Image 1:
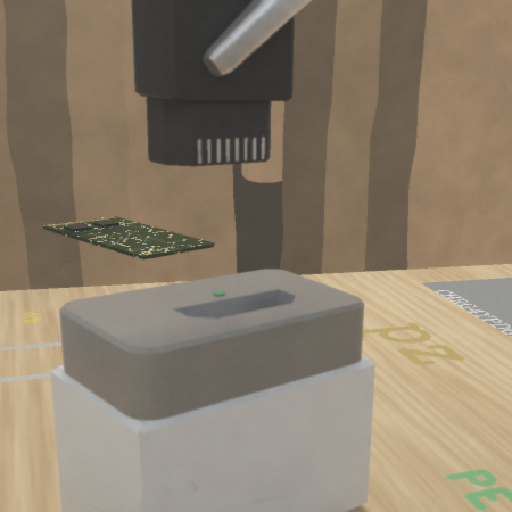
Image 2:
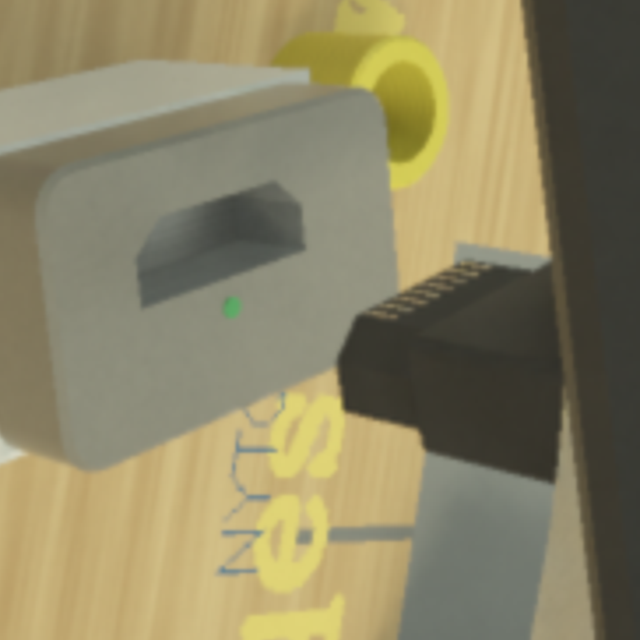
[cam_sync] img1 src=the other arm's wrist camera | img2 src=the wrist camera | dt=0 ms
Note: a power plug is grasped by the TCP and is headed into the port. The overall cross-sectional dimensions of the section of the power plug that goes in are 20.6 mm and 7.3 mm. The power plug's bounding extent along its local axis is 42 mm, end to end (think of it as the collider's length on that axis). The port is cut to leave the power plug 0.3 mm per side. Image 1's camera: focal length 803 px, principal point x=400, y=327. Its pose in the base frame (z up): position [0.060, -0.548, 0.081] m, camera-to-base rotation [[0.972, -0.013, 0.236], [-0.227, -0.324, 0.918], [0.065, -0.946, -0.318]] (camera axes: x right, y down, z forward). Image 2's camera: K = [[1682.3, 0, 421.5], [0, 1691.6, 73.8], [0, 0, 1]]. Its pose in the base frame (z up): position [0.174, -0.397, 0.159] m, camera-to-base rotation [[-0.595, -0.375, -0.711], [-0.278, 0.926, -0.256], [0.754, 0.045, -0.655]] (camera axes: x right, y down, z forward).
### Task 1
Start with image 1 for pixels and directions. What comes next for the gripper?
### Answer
Turn the power plug 4 deg clockwise, as seen from its rear end. Shift the power plug 4 mm right and 4 mm to the near side. Then push it straight in.
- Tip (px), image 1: x=217, y=161
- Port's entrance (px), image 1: x=242, y=304
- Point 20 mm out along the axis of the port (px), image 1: x=242, y=183
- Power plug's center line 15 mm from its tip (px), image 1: x=217, y=63
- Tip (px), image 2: x=415, y=326
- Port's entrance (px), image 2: x=223, y=238
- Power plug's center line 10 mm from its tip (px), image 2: x=506, y=343
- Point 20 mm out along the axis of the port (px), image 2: x=379, y=263
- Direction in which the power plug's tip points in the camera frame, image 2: [-0.75, -0.05, 0.65]
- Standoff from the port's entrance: 23 mm
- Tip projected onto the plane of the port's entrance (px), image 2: x=236, y=291
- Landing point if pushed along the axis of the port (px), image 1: x=218, y=297

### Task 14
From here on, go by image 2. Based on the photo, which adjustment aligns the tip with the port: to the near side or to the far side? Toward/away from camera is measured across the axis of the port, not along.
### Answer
Near side

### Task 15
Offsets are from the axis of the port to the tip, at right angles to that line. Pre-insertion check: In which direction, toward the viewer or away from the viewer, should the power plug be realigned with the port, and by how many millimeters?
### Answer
Toward the viewer, 3 mm
